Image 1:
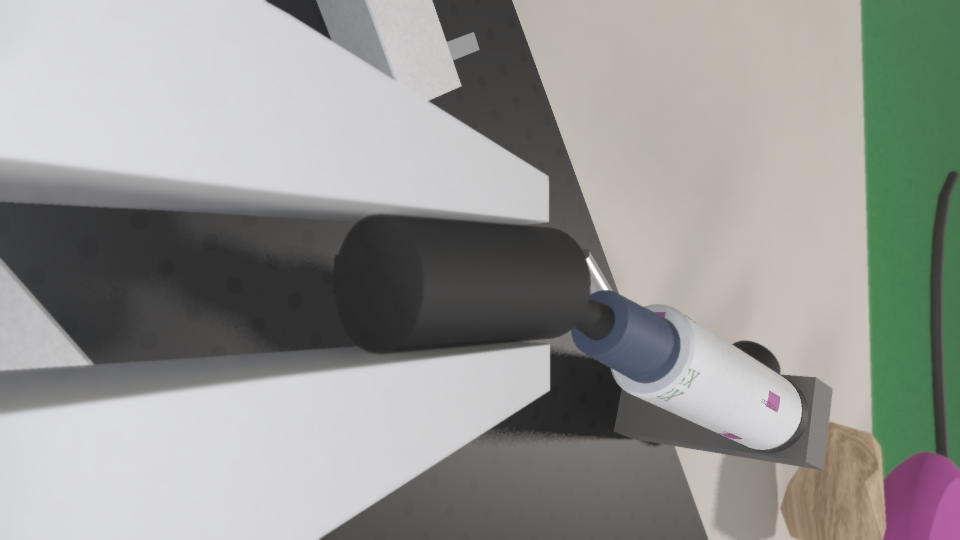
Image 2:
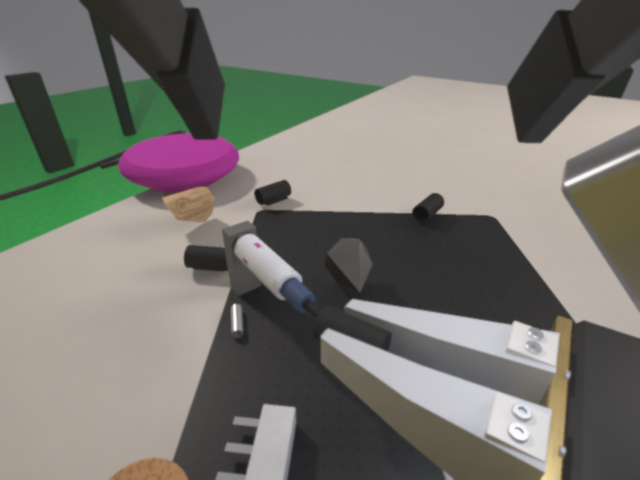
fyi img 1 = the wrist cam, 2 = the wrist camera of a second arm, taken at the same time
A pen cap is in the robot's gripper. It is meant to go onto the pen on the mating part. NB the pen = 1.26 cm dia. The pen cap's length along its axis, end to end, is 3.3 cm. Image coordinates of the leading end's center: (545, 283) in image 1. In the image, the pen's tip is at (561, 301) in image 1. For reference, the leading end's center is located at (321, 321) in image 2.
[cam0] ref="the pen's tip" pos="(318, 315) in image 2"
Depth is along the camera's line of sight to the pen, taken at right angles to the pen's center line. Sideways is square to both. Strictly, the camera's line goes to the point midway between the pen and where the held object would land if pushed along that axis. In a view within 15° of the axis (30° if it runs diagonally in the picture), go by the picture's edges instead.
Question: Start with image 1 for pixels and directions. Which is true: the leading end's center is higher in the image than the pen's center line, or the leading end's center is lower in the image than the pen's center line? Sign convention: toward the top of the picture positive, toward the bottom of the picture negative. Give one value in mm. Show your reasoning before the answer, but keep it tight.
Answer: Leading end at (545, 283), pen at (561, 301)
Gap along the axis ≈ 4.4 mm
Pushed straight on, it lands at (562, 292)
Its miss has a component of 8.9 px toward the top of the picture
Scale that way ≈ 6.38 px/mm
Offset = 8.9 / 6.38 = 1.4 mm
=> +1.4

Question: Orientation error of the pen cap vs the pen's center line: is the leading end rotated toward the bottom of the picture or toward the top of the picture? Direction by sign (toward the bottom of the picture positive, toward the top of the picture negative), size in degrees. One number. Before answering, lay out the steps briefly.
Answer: Leading end at (545, 283)
30 mm back along its center line: (395, 283)
If it were straight, that would be at (401, 202)
The difference has a component of 73.3 px toward the bottom of the picture
At about 7.96 px/mm, that's 73.3 / 7.96 = 9.2 mm
Its rear end leans asin(9.2 / 30) = 18° that way, so its leading end points toward the top of the picture
=> -18

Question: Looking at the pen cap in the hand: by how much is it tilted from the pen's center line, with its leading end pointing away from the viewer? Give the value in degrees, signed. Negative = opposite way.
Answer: +9
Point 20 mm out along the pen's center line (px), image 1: (475, 255)
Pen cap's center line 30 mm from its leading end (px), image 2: (378, 347)
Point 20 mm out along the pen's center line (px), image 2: (345, 340)
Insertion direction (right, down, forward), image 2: [-0.61, -0.45, 0.65]
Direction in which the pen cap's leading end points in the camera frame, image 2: [-0.85, -0.28, 0.45]
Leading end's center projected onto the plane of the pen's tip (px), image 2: (316, 316)

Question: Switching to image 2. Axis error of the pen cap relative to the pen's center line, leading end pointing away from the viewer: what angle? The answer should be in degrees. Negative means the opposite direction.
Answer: -9

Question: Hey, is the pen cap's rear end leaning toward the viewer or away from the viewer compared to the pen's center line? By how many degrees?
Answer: Away, 9°
